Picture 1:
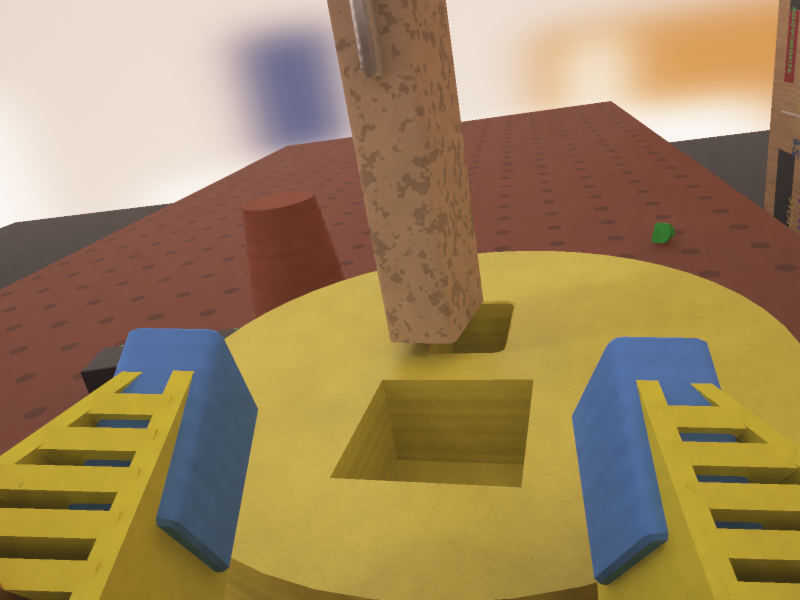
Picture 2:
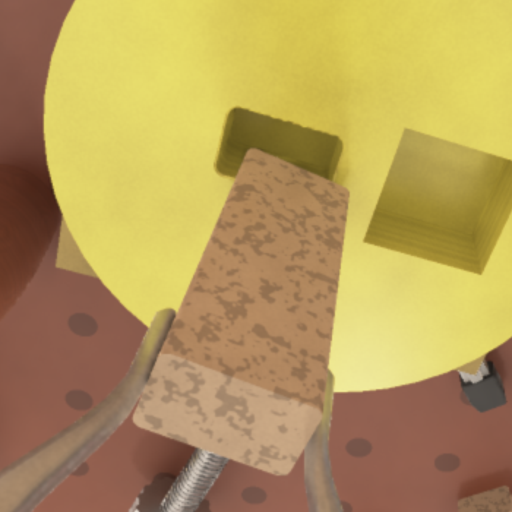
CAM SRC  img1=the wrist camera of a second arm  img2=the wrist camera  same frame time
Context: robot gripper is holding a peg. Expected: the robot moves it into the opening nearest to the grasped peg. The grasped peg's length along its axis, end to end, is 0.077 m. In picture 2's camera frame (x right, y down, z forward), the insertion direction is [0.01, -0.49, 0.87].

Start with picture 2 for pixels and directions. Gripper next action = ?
Twist the peg 7° counterclockwise, as seen from its back end. Move the peg 4.5 mm left and 7.7 mm towards the camera. Then push it straight in.
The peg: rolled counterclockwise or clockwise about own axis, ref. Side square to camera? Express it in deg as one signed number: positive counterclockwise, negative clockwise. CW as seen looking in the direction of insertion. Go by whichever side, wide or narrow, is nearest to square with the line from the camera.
-8
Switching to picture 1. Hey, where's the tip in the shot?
(438, 319)
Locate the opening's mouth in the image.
(473, 325)
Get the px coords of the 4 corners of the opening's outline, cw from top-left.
(448, 303), (514, 301), (503, 351), (426, 352)
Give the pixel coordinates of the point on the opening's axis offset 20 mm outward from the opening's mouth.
(464, 251)
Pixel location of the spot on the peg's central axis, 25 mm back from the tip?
(424, 223)
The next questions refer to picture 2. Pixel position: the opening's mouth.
(279, 156)
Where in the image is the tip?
(288, 195)
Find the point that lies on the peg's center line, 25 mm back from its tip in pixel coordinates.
(274, 248)
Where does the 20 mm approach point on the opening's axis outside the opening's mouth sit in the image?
(269, 192)
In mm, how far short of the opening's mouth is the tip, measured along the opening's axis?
4.3 mm
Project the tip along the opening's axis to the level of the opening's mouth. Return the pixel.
(290, 188)
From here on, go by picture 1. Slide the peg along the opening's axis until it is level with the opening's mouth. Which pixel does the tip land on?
(441, 334)
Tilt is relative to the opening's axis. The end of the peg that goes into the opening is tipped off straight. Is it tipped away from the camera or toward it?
toward
